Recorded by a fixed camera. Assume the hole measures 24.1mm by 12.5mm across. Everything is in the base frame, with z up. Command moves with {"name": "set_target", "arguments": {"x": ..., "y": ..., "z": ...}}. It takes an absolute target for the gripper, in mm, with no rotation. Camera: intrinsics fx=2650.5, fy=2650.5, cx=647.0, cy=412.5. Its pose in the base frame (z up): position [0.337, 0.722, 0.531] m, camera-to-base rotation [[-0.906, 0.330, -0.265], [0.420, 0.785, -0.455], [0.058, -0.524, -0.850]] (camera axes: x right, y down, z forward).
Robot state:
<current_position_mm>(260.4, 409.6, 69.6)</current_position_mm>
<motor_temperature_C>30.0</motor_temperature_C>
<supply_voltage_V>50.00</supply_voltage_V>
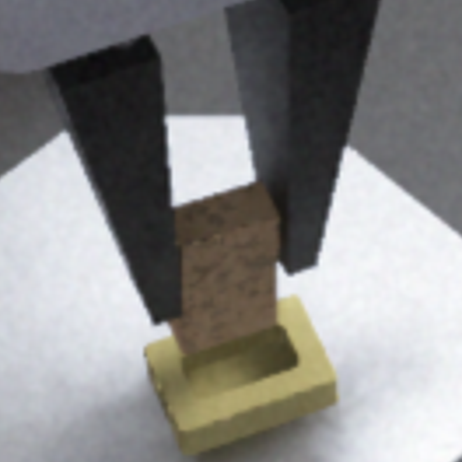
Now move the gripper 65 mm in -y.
{"name": "set_target", "arguments": {"x": 260.4, "y": 344.6, "z": 69.6}}
